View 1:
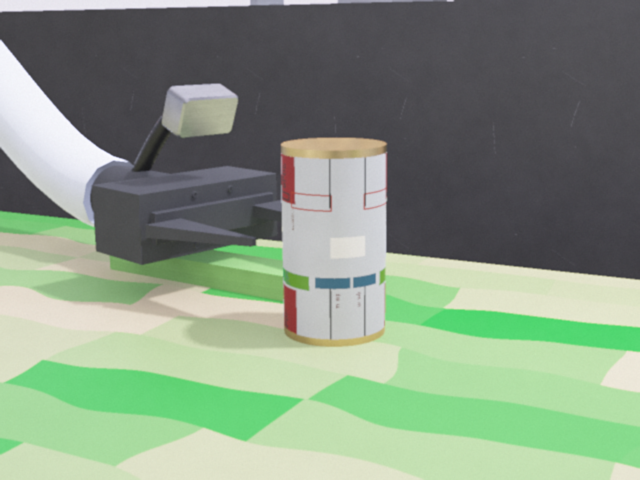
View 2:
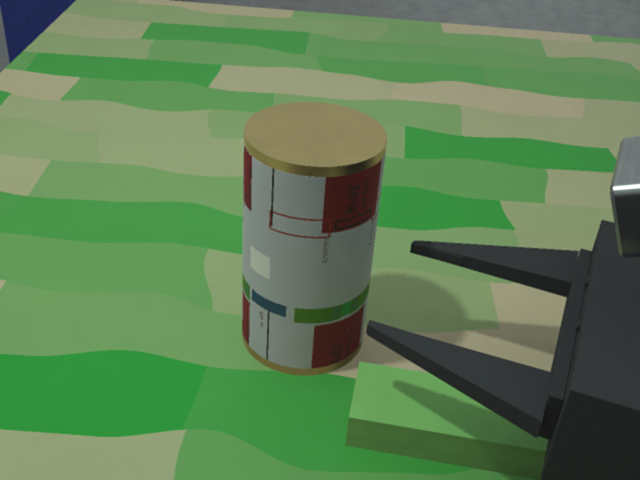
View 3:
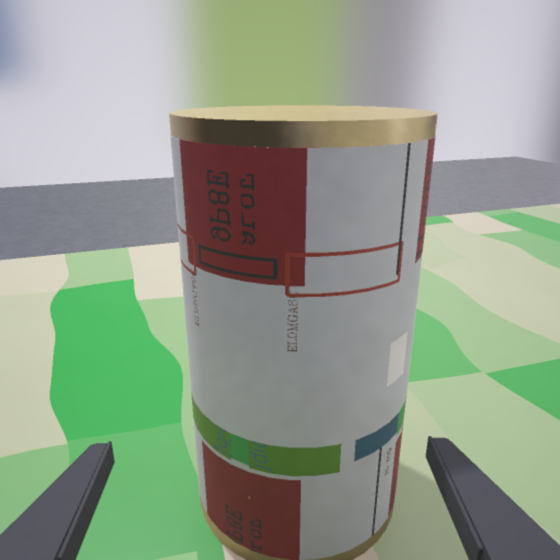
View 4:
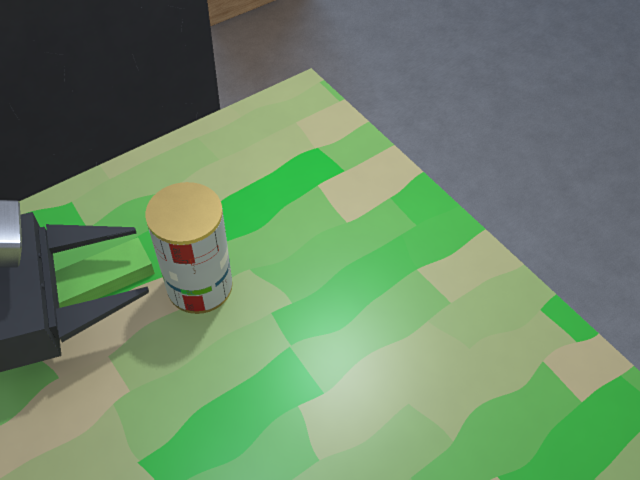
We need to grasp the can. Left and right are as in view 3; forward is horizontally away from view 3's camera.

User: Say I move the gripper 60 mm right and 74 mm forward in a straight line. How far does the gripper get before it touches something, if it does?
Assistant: About 31 mm
